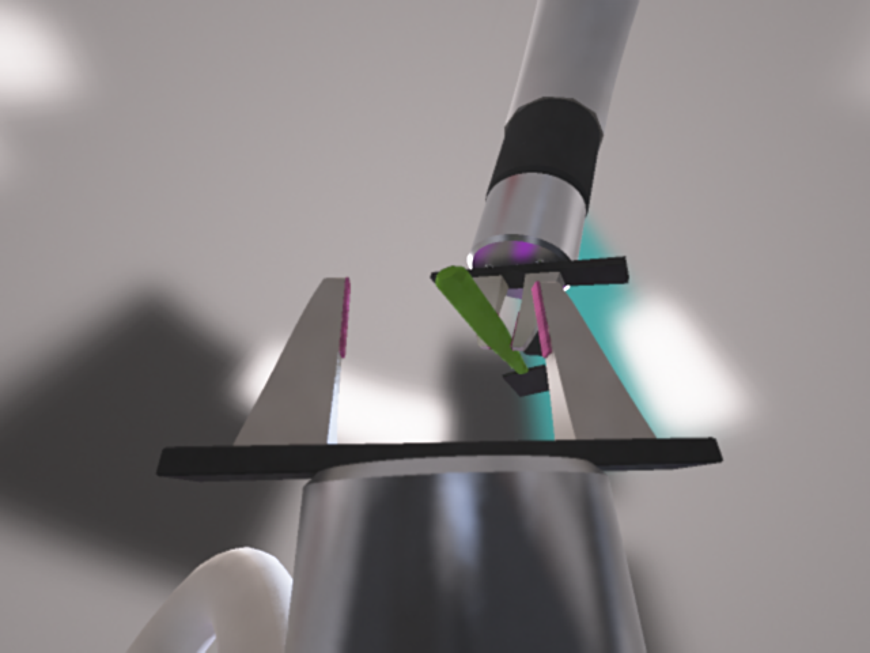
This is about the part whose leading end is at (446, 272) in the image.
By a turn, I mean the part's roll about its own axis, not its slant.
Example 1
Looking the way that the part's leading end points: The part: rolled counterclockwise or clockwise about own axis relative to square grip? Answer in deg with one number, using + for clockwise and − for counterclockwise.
20
